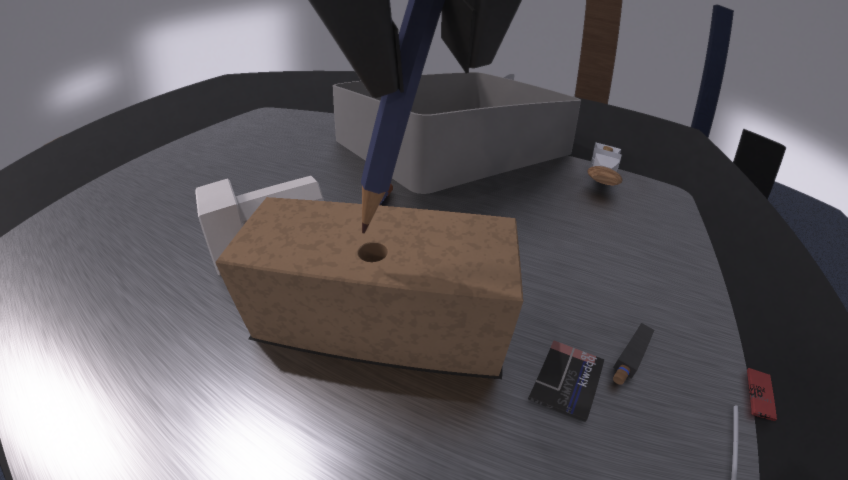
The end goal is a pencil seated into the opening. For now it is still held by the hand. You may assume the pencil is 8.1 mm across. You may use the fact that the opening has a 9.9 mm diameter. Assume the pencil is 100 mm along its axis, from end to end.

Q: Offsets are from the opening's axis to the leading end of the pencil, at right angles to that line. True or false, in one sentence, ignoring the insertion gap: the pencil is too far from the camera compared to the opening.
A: False, it is not too far from the camera.

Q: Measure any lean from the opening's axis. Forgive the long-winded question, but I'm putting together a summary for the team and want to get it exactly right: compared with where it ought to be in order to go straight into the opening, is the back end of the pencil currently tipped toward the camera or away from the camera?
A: Away

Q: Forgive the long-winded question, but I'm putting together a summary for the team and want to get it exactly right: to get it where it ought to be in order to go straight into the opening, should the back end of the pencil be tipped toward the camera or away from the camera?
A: Toward

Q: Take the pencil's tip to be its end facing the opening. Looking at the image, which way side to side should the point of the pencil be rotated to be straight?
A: Right

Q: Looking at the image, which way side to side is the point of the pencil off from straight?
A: Left

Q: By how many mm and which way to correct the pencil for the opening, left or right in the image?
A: 2.3 mm right
